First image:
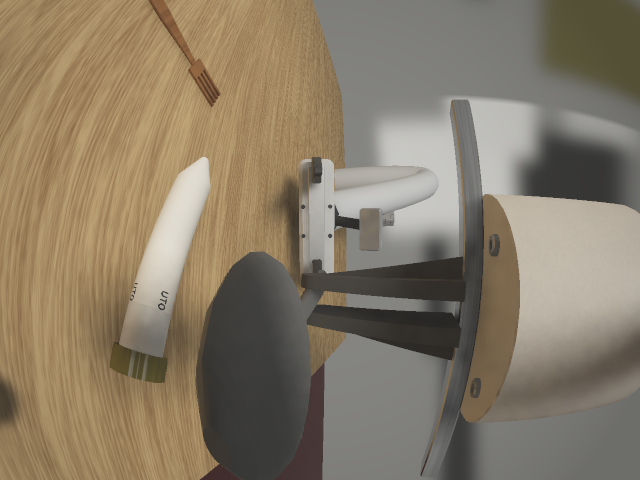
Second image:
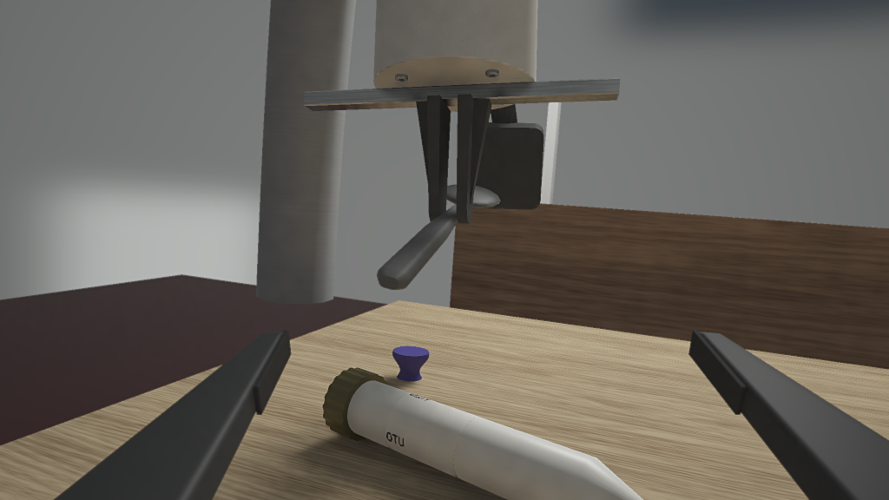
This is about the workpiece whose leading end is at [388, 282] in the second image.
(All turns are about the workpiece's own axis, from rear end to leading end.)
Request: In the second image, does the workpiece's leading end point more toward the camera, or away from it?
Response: Toward

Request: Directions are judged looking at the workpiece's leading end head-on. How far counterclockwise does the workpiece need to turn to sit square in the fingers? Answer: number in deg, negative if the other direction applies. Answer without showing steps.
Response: +13.3

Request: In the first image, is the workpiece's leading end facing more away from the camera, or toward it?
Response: Away

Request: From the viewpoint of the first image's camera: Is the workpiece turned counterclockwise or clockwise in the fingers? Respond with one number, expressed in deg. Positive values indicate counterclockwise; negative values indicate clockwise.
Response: +13.3

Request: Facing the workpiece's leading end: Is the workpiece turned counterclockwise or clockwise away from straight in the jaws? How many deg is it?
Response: 13.3° clockwise
